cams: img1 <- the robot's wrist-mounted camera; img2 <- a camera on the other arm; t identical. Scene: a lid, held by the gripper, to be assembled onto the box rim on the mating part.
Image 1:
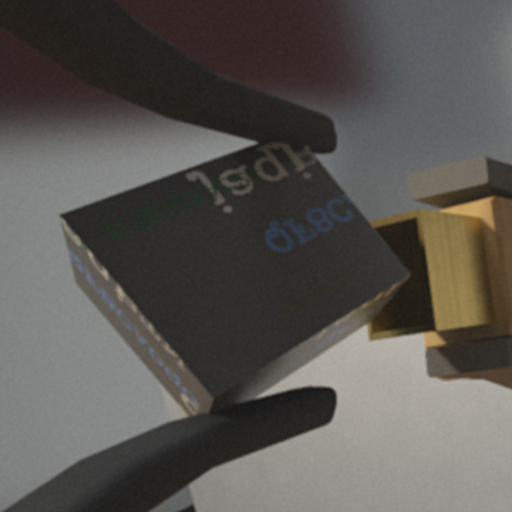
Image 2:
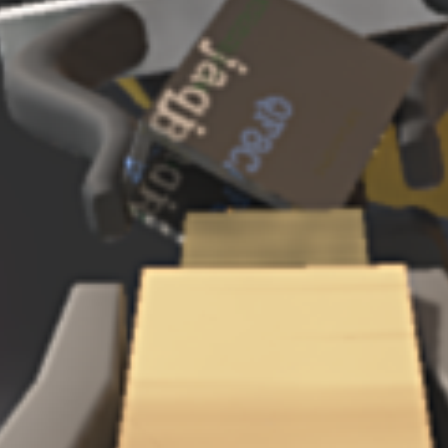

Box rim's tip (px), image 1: (394, 276)
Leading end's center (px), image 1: (338, 232)
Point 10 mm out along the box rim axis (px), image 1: (335, 277)
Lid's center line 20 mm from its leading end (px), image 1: (171, 318)
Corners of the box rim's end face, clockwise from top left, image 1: (354, 225), (419, 208), (436, 330), (369, 341)
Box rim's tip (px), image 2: (275, 263)
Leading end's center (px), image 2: (216, 216)
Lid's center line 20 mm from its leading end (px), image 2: (300, 83)
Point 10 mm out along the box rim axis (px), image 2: (274, 212)
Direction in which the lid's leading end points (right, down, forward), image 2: [-0.45, 0.56, -0.70]
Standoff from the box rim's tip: 7.9 mm
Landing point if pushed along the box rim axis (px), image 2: (214, 256)
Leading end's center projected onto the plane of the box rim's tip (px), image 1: (383, 235)
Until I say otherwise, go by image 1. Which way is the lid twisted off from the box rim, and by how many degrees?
Counterclockwise, 21°
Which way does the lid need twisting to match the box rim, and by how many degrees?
Clockwise, 21°
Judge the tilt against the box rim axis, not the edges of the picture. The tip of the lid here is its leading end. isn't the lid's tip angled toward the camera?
yes
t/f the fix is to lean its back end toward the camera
true
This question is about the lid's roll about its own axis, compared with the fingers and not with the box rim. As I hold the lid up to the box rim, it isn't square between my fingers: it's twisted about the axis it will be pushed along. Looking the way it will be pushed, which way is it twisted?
Counterclockwise
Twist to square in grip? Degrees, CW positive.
+26°
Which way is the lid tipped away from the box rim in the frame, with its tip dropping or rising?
rising
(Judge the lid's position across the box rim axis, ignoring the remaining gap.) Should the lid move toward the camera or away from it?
toward
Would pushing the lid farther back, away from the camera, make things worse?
Yes
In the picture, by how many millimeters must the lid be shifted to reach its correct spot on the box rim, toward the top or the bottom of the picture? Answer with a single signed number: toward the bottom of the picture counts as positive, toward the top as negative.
+5.5 mm
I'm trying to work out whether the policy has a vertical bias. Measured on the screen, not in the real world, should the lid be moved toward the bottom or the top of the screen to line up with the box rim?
Bottom
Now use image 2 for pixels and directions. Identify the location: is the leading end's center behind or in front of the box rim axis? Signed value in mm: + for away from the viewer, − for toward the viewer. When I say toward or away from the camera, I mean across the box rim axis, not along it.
-0.6
